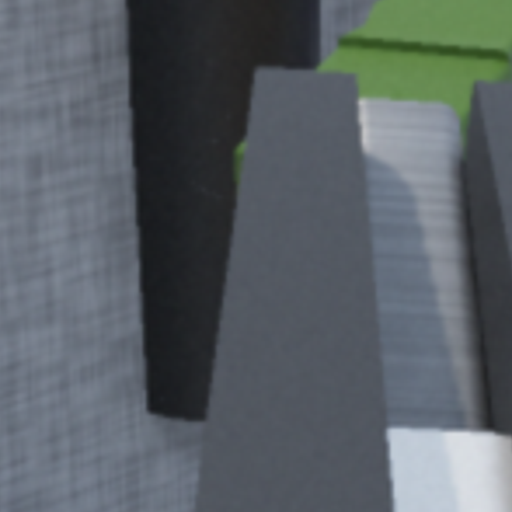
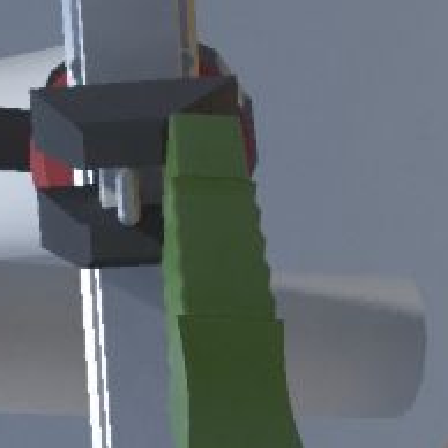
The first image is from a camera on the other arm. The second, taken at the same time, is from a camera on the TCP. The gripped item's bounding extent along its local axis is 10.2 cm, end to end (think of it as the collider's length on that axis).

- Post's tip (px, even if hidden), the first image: [401, 116]
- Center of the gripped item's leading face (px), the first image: [328, 219]
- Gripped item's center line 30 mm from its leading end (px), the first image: [480, 49]
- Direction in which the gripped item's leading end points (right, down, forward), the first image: [-0.38, 0.43, -0.82]
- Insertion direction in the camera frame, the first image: [-0.01, 0.50, -0.86]
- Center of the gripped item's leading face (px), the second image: [200, 162]
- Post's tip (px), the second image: [127, 197]
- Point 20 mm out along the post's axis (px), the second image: [124, 206]
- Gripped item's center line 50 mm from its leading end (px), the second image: [224, 366]
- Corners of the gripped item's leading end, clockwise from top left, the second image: [170, 111], [240, 115], [230, 212], [162, 208]
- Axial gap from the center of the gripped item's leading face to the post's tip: 3.6 mm
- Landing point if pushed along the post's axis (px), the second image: [200, 161]
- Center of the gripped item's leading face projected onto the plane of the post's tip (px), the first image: [329, 246]
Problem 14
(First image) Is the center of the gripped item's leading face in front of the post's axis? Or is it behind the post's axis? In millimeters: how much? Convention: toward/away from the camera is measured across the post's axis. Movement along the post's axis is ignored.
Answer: Behind, 8.6 mm
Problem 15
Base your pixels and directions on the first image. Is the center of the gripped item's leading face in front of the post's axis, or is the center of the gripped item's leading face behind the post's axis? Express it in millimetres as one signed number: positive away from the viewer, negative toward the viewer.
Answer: 8.6
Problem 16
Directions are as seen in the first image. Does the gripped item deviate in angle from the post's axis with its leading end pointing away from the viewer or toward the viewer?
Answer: Toward
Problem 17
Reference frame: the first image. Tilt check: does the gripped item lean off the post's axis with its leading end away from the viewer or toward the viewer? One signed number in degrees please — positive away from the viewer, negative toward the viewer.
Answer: -4
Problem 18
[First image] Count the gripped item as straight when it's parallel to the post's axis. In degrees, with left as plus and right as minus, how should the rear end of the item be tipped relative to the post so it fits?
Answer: +21°
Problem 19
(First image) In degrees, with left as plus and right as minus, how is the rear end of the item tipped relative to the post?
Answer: -21°
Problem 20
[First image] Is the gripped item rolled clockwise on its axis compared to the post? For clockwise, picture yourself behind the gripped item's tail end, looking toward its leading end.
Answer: Yes
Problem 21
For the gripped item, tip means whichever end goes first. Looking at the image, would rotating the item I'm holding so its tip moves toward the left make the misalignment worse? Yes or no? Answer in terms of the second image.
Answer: Yes
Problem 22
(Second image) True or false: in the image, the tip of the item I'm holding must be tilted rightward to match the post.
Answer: True
